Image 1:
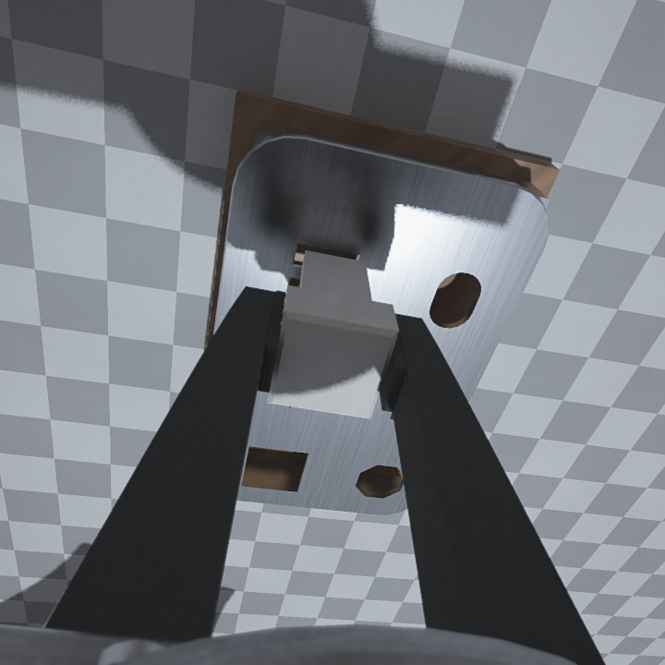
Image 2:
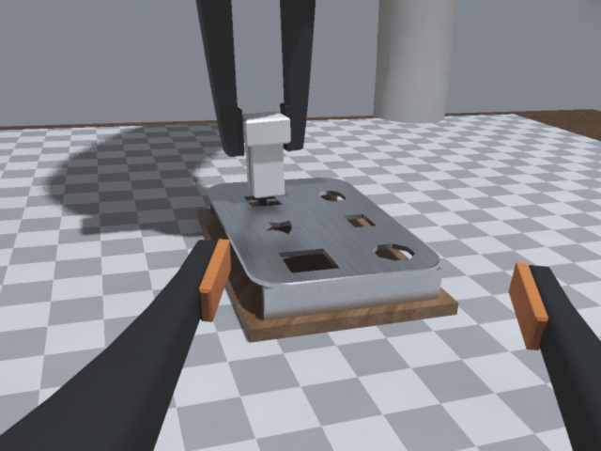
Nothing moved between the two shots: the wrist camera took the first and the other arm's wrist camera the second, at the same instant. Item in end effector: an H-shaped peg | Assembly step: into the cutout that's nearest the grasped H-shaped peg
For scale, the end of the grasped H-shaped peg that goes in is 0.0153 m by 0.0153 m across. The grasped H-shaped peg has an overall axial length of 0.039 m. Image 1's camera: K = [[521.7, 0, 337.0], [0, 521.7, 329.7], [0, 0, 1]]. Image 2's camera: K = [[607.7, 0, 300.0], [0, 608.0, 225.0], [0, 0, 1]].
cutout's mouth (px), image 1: (321, 277)
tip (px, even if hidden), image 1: (329, 282)
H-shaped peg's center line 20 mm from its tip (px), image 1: (329, 321)
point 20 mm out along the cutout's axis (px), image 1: (324, 318)
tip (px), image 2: (266, 192)
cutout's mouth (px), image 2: (263, 200)
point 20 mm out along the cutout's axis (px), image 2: (263, 162)
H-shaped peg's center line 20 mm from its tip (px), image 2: (264, 154)
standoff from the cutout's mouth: 3.7 mm
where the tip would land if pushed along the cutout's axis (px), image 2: (266, 199)
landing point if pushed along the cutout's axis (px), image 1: (328, 275)
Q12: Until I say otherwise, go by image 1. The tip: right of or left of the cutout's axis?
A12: right
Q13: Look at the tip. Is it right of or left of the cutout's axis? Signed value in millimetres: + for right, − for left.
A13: +2.0
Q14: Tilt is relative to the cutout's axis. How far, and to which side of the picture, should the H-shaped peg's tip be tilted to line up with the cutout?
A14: 2° to the left
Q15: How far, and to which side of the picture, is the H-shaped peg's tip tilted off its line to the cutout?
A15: 2° to the right
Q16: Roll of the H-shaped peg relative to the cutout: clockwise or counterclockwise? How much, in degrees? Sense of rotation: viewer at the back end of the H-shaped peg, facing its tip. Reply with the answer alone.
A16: 1° counterclockwise
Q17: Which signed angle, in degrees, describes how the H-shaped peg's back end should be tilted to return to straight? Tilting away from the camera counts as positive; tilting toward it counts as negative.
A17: +3°
